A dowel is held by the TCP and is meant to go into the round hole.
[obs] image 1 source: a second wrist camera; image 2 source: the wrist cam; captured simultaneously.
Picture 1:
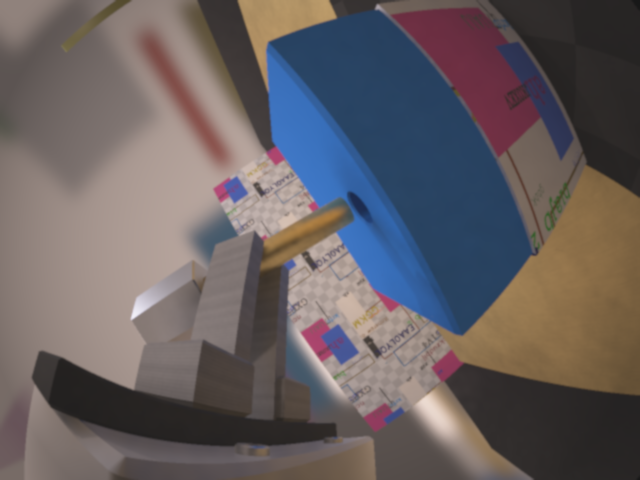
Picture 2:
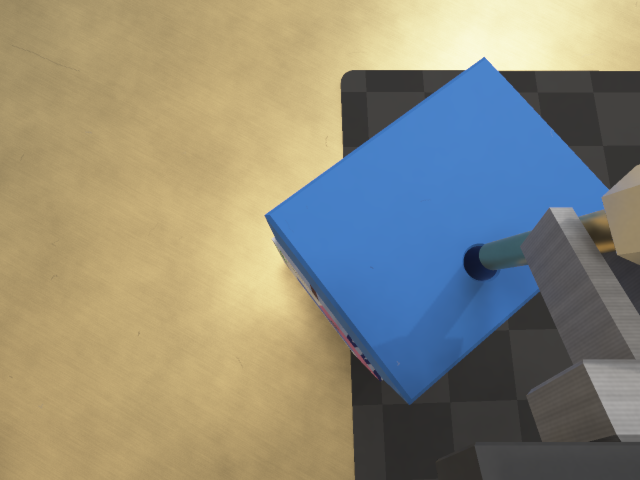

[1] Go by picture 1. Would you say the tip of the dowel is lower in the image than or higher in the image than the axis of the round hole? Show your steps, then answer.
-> Tip at (345, 209), round hole at (359, 209)
Gap along the axis ≈ 4.1 mm
Pushed straight in, it lands at (355, 203)
Its miss has a component of 7.3 px up in the image
Scale that way ≈ 2.95 px/mm
Offset = 7.3 / 2.95 = 2.5 mm
So: higher
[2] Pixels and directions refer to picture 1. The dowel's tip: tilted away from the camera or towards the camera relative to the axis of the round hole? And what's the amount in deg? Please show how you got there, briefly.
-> Tip at (345, 209)
50 mm back along its center line: (215, 287)
If it were straight, that would be at (223, 295)
The difference has a component of 3.1 px towards the camera
At about 0.98 px/mm, that's 3.1 / 0.98 = 3.2 mm
Its back end leans asin(3.2 / 50) = 4° that way, so its tip points away from the camera
So: 4° away
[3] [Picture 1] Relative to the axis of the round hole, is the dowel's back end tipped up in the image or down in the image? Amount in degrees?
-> 4° up
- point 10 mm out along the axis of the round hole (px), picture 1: (336, 225)
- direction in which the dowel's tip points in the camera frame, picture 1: [0.84, -0.51, 0.16]
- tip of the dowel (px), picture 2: (492, 256)
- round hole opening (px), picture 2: (481, 262)
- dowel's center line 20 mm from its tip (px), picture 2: (534, 246)
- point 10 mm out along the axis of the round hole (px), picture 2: (496, 259)
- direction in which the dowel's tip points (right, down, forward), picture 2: [-0.13, 0.17, 0.98]
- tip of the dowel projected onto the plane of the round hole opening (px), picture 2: (486, 258)
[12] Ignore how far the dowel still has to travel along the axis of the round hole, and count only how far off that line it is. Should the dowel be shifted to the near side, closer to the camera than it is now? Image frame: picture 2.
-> Yes
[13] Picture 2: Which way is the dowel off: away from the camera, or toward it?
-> away
